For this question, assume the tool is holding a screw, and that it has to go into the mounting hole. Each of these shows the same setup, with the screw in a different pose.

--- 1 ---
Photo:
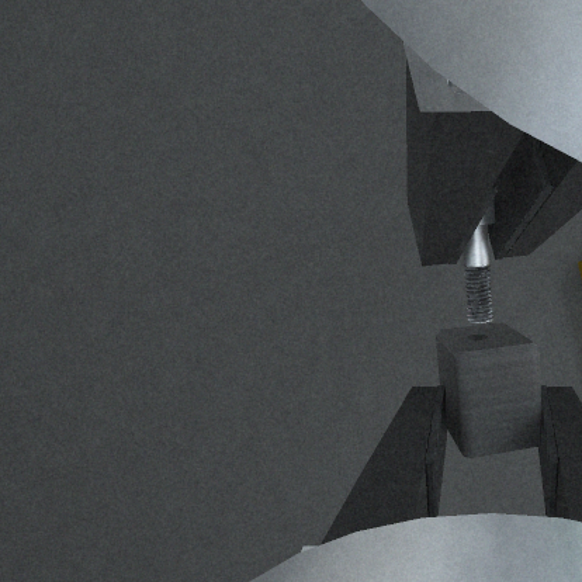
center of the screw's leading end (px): (480, 320)
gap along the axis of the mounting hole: 5.4 mm

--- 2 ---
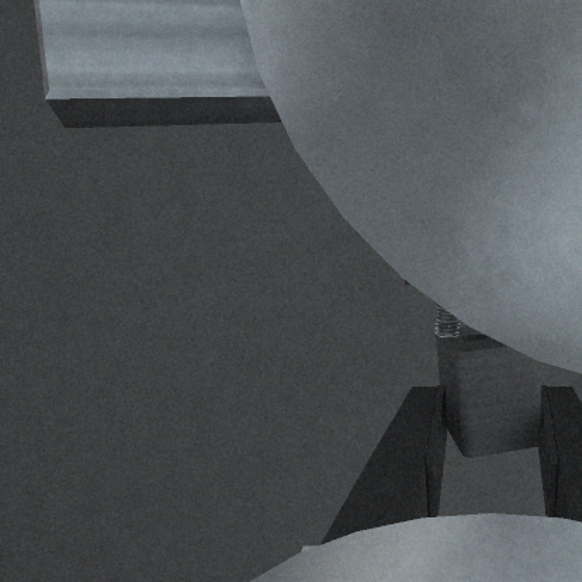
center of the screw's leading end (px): (446, 335)
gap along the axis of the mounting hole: 1.5 mm

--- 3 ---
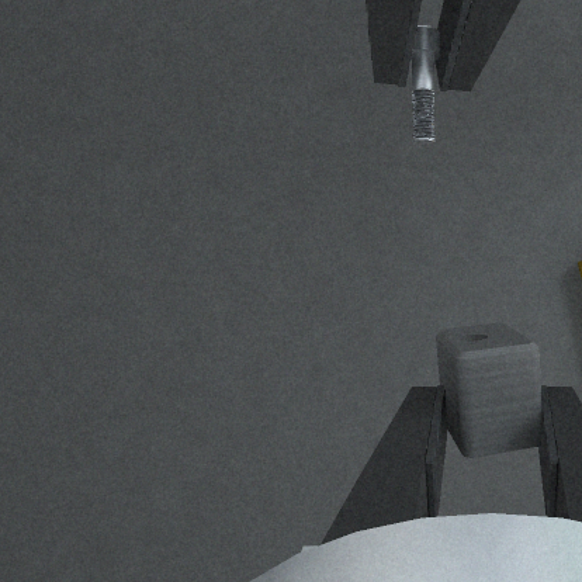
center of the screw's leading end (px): (424, 142)
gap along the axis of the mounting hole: 47.6 mm

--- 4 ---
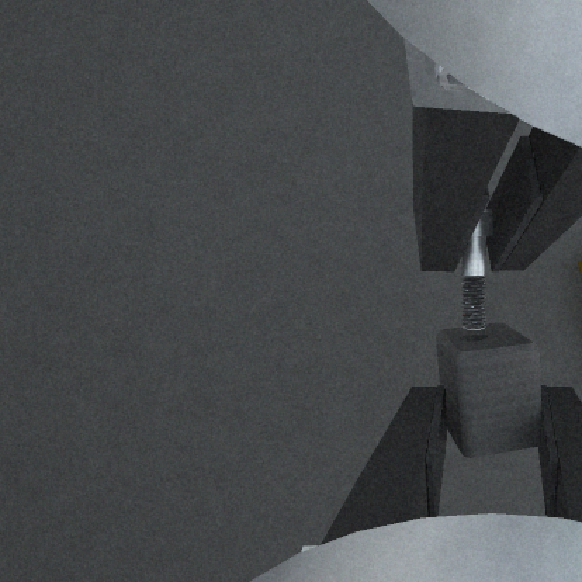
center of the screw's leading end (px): (473, 328)
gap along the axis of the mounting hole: 2.2 mm

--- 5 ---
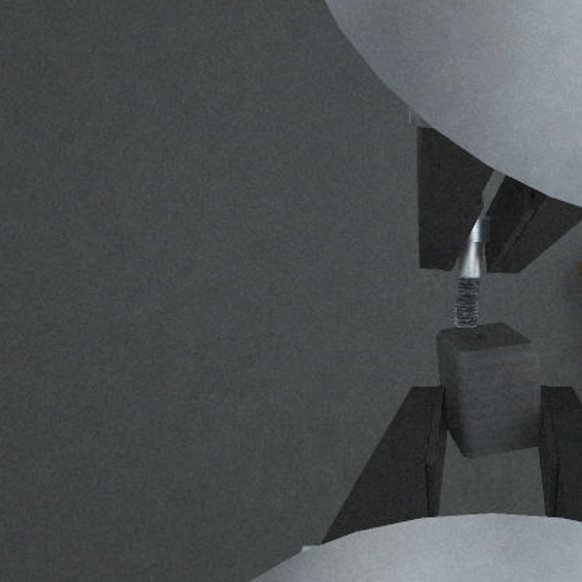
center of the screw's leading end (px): (464, 325)
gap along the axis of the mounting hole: 0.9 mm
